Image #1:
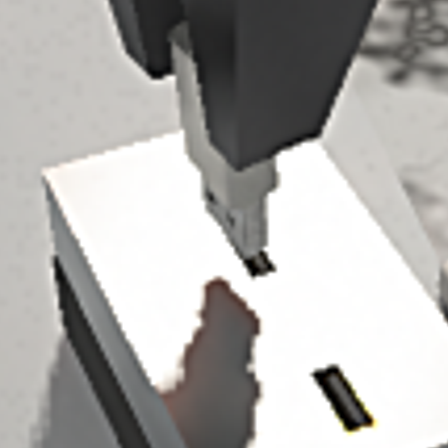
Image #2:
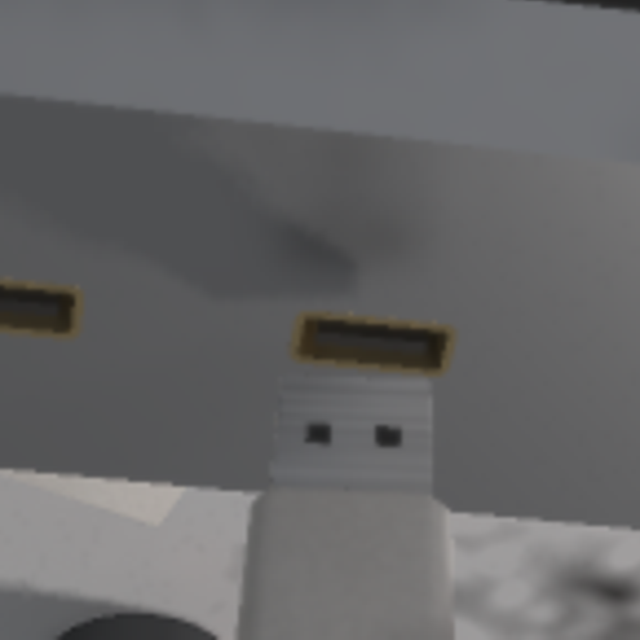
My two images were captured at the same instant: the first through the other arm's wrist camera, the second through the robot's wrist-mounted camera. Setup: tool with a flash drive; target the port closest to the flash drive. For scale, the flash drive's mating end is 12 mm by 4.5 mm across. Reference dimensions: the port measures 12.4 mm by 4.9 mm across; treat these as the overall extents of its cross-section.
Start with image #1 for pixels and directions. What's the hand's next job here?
Tilt the flash drive's tail end 3° right and 5° to the far side, pivoting on its tip. Twist it 8° clockwise, as seen from its tail end. Shift the flash drive 2.0 mm right and 3.2 mm to the far side. Then push it straight in.
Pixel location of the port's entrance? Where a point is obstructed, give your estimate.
(249, 249)
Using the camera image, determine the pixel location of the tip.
(236, 228)
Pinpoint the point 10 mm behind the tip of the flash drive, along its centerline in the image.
(232, 182)
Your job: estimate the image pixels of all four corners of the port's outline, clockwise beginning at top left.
(218, 228), (246, 219), (280, 272), (251, 281)
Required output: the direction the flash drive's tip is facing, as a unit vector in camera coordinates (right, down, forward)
[0.01, 0.56, 0.83]
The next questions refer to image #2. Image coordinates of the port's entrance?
(372, 343)
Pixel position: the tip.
(355, 396)
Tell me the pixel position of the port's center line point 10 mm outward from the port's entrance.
(375, 451)
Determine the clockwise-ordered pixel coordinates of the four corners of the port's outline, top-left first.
(304, 316), (449, 331), (439, 370), (297, 356)
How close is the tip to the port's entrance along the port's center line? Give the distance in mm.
7.8 mm
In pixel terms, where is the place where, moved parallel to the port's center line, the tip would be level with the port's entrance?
(354, 315)
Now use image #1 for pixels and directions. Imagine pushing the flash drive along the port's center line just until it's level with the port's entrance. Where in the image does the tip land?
(235, 264)
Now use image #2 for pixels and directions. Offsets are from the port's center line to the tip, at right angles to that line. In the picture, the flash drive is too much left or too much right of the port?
Too much left
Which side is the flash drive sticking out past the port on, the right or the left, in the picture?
left
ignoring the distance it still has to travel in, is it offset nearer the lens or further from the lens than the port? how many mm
nearer the lens, 3.4 mm
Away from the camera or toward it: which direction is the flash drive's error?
Toward the camera.
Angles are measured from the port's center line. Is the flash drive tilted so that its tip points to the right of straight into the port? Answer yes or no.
yes
